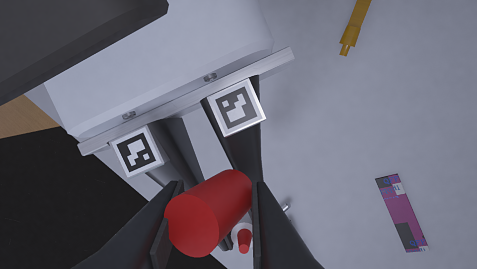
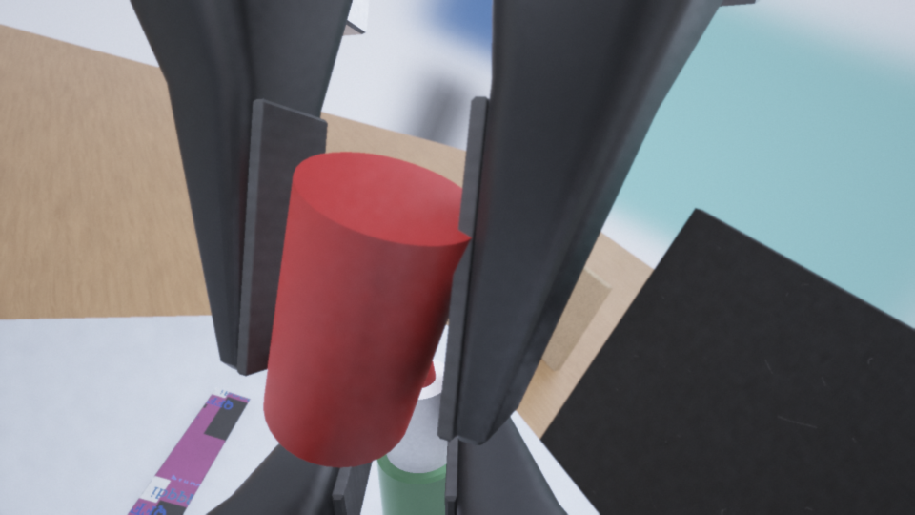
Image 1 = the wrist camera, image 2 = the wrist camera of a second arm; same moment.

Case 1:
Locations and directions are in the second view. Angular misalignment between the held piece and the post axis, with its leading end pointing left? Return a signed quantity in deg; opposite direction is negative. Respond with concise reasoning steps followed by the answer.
Leading end at [339, 403]
30 mm back along its center line: [392, 195]
If it were straight, that would be at [307, 170]
The difference has a component of 84.3 px right
At about 10.22 px/mm, that's 84.3 / 10.22 = 8.2 mm
Its tail end leans asin(8.2 / 30) = 16° that way, so its leading end points left
Final answer: 16

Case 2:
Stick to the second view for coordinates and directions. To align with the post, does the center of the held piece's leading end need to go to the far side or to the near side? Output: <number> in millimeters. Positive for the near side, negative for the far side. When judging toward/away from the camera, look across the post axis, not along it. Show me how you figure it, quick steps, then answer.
The second view: leading end at [339, 403], post at [414, 326]
The first view: leading end at [233, 191], post at [243, 249]
Let g be the gap along the axis, d the offset away from the second view's camera, and s the offset to the right in the second view
s ≈ -11.9 mm
In the second view it looks -9.1 mm out along the axis: 0.86 g + 0.51 d + 0.04 s = -9.1
In the first view it looks -5.6 mm across the axis (right is positive): 0.63 d - 0.78 s = -5.6
Solving: g = 4.0 mm, d = -23.6 mm
Final answer: -23.6

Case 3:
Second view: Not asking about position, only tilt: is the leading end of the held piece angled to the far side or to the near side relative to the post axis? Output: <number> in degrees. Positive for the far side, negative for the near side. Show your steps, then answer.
If it were straight, the held piece would be seen about 51° from end-on
It's seen about 41° from end-on
Its tail end leans 51 - 41 = 10° to the near side, so its leading end points to the far side
Final answer: 10

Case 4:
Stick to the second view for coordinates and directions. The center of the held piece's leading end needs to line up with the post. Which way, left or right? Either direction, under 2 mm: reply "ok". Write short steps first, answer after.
Leading end at [339, 403], post at [414, 326]
Gap along the axis ≈ 4.0 mm
Pushed straight on, it lands at [343, 427]
Its miss has a component of 77.9 px left
Scale that way ≈ 6.53 px/mm
Offset = 77.9 / 6.53 = 11.9 mm
Final answer: right
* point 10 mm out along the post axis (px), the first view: [242, 263]
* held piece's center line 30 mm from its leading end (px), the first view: [190, 225]
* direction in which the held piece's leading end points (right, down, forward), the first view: [0.39, -0.11, 0.91]
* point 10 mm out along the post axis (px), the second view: [411, 275]
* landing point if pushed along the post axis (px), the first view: [233, 188]
